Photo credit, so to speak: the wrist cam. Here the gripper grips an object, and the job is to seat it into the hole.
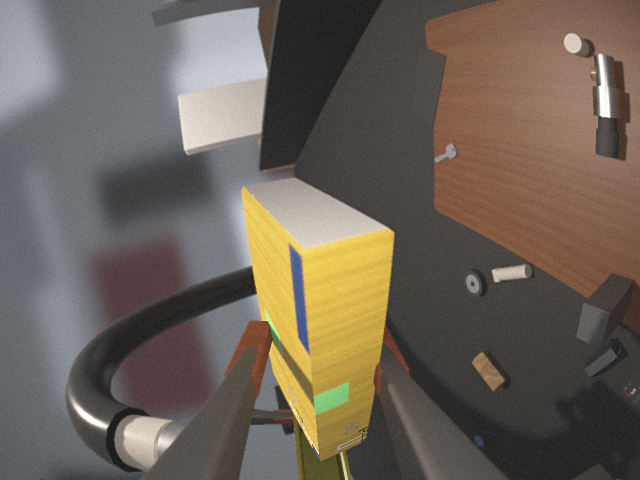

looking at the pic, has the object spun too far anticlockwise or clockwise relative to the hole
anticlockwise

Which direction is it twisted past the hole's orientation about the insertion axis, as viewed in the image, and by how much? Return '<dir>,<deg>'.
counterclockwise,19

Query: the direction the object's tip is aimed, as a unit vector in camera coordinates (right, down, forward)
[0.03, 0.90, 0.43]

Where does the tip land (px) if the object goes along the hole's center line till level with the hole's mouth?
(316, 449)

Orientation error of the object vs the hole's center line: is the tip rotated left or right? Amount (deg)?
right, 1 deg

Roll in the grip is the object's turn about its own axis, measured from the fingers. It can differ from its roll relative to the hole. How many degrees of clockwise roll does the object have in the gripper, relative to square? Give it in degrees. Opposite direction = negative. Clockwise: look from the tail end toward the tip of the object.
-24

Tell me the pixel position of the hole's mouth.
(320, 445)

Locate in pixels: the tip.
(314, 406)

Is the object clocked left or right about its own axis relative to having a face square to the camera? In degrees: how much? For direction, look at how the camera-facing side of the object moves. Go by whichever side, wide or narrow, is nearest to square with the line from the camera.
right, 21 deg

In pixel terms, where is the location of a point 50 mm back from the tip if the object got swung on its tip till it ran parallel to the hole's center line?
(311, 333)

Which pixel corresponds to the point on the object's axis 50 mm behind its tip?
(308, 334)

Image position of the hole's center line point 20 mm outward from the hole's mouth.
(319, 432)
